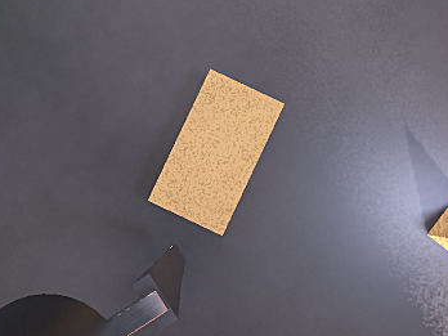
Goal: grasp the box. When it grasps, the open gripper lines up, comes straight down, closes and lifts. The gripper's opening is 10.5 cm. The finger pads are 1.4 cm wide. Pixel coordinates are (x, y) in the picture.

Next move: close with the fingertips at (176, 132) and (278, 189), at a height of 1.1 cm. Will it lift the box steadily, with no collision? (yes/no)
yes
